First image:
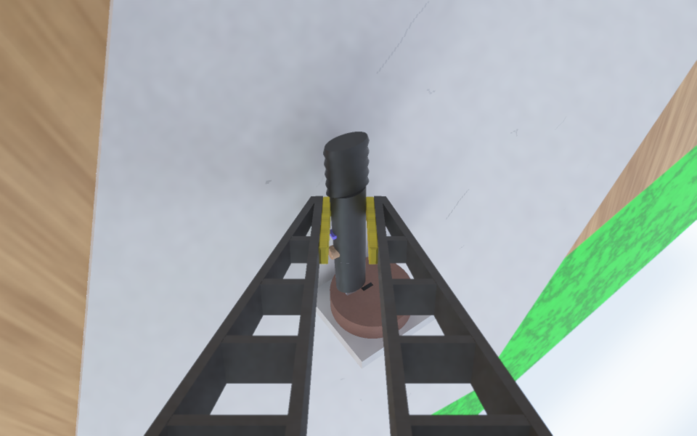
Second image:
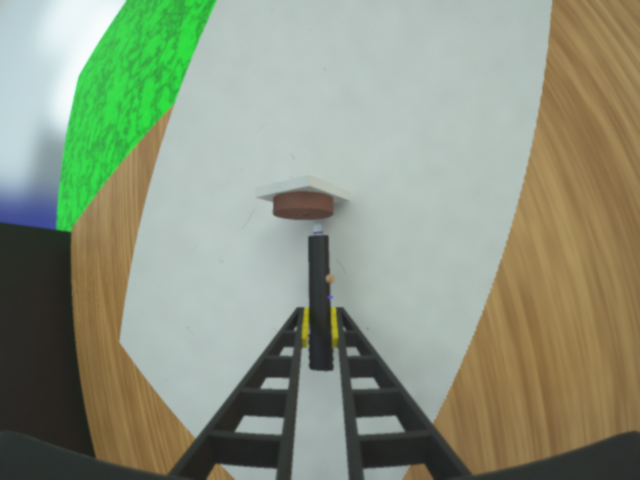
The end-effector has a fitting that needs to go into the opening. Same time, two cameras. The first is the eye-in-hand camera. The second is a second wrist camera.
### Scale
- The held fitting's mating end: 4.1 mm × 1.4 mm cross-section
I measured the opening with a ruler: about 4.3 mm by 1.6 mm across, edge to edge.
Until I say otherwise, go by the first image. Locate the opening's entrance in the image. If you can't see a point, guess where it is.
[367, 286]
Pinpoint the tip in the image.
[351, 292]
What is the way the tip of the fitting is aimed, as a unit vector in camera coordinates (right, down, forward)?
[0.02, 0.65, 0.76]
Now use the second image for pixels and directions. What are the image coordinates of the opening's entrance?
[306, 215]
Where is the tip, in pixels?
[318, 224]
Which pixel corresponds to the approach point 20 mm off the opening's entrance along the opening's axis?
[306, 257]
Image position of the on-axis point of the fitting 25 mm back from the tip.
[319, 279]
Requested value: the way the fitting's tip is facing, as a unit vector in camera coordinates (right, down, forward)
[-0.02, -0.99, 0.15]
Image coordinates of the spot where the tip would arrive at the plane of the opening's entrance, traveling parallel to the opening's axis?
[318, 212]
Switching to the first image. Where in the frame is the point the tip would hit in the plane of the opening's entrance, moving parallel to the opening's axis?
[351, 301]
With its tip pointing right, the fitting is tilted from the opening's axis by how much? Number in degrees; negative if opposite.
1
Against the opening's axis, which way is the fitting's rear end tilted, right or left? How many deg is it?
1° left
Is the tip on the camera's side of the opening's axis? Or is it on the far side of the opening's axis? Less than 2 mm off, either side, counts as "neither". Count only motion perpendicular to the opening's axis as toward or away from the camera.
camera's side
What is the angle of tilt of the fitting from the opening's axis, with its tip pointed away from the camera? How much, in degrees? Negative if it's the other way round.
1
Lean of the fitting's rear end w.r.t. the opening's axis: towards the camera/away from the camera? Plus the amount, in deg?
1° towards
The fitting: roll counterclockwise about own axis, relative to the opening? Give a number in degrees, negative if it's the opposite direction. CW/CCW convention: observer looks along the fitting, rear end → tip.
-9
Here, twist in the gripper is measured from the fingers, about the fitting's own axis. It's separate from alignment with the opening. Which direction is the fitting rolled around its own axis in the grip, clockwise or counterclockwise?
counterclockwise
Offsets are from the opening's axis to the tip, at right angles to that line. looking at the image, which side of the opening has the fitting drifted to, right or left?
left
